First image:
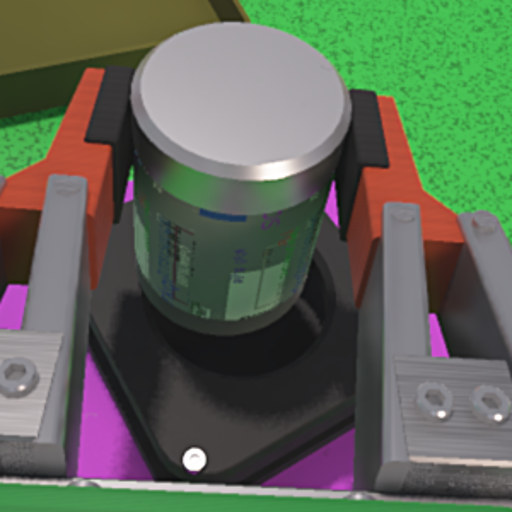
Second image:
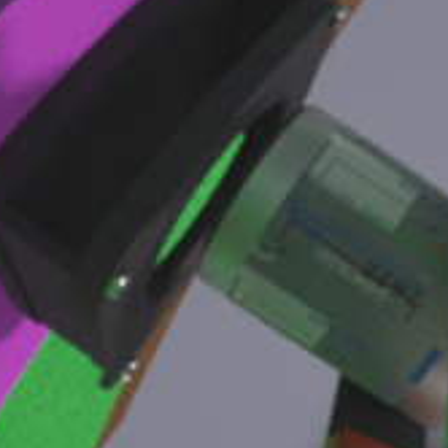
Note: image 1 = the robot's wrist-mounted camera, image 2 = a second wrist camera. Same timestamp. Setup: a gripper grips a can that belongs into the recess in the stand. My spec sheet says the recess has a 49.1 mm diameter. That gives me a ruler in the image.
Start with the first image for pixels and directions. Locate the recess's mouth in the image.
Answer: [240, 289]

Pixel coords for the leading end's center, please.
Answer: [222, 262]

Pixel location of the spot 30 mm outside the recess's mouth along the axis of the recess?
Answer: [250, 224]

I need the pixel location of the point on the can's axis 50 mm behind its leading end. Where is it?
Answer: [237, 139]

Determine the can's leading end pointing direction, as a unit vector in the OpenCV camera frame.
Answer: [-0.13, 0.64, 0.75]

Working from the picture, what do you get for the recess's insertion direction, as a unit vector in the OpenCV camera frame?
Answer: [-0.13, 0.64, 0.75]

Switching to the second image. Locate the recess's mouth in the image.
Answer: [214, 205]

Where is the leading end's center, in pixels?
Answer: [250, 187]

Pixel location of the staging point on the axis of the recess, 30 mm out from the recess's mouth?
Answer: [326, 279]

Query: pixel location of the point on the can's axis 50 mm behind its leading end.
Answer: [434, 310]

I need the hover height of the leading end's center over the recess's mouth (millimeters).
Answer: 4.3 mm

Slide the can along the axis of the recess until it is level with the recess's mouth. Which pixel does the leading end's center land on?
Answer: [234, 176]

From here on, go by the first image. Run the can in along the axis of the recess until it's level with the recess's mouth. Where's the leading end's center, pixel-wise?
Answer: [221, 270]

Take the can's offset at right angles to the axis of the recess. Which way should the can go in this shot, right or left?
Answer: It should go right.

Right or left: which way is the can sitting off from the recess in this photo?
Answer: left

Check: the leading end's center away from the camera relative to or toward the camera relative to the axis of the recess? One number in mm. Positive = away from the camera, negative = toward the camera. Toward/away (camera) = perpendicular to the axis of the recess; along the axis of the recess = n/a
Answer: 5.1

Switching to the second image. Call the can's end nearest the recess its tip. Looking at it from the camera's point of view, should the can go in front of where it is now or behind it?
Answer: front
